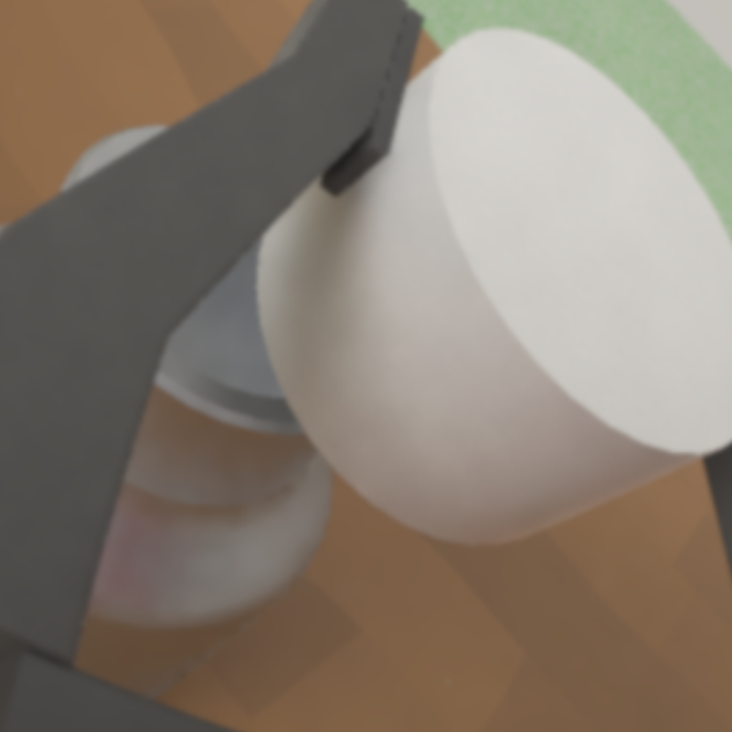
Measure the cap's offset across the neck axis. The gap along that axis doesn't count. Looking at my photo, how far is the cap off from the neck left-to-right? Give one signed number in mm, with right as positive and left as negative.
+24.7 mm
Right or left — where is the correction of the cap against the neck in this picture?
Left
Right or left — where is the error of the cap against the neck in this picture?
Right
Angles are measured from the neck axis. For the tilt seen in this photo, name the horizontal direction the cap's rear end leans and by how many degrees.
Right, 8.1°
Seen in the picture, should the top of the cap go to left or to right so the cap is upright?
left
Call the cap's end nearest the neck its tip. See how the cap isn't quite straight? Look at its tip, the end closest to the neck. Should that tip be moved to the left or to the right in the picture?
Right
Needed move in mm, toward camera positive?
6.3 mm
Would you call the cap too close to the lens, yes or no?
No
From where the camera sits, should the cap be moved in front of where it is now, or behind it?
in front
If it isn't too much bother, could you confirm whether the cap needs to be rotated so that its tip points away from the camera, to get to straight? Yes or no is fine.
No
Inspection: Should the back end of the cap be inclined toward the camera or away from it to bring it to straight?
The back end should be inclined 6.6° away from the camera.
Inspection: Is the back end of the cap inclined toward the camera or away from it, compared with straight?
The back end is inclined 6.6° toward the camera.
